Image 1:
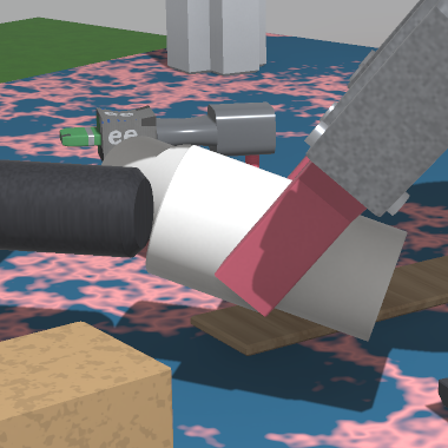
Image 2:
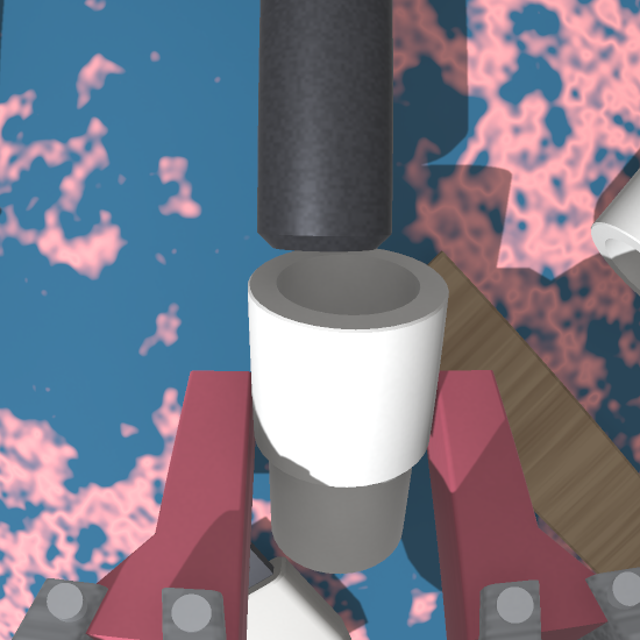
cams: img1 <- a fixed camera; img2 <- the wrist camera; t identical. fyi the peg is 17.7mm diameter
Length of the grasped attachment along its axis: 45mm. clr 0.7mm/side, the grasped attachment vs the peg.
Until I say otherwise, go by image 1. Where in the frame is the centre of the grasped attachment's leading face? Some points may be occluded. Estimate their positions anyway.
x=170, y=208

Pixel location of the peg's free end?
x=143, y=213

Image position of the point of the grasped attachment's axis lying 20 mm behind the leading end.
x=266, y=243

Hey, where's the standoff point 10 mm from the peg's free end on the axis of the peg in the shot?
x=194, y=216

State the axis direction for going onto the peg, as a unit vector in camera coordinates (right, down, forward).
[-0.99, -0.06, 0.09]

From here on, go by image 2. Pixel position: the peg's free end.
x=324, y=247

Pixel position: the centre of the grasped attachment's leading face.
x=348, y=281

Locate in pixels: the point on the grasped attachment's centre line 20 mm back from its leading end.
x=343, y=405

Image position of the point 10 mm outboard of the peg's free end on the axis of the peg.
x=323, y=322

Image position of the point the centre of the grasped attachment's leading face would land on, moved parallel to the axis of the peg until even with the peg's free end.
x=349, y=248

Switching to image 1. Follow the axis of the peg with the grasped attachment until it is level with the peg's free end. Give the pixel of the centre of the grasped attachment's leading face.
x=148, y=207

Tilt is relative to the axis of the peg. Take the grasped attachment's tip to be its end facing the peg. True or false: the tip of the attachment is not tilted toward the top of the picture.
False

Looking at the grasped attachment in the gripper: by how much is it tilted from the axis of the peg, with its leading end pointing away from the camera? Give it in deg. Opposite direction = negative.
-6

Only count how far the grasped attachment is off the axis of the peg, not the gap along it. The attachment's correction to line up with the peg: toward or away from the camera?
Toward

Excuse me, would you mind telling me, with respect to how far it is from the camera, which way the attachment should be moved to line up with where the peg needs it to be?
Nearer the camera

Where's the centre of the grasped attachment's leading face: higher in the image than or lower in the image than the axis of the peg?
Higher

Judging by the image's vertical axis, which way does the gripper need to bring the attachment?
Down

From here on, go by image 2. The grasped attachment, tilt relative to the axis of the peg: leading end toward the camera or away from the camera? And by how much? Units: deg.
17° toward

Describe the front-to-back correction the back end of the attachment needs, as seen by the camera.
Leaning toward the camera
